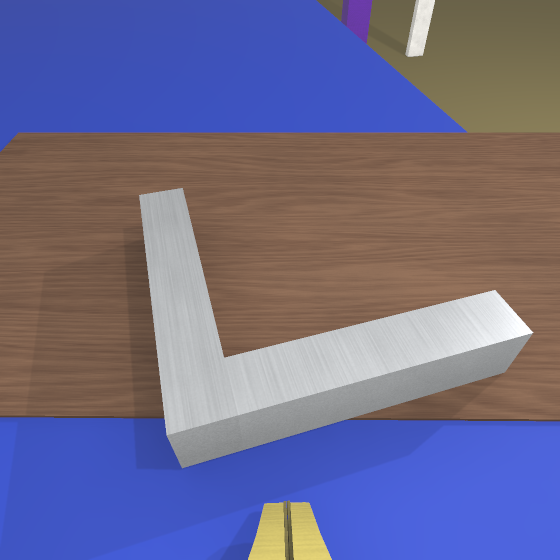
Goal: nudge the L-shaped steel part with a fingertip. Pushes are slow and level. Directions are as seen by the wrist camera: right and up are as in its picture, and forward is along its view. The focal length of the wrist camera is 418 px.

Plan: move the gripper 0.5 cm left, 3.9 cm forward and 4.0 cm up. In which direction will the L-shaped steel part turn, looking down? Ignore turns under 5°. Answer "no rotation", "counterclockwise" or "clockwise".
no rotation

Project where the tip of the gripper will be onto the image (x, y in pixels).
[274, 367]

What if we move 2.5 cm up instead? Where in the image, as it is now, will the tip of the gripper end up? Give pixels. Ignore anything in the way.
[286, 438]
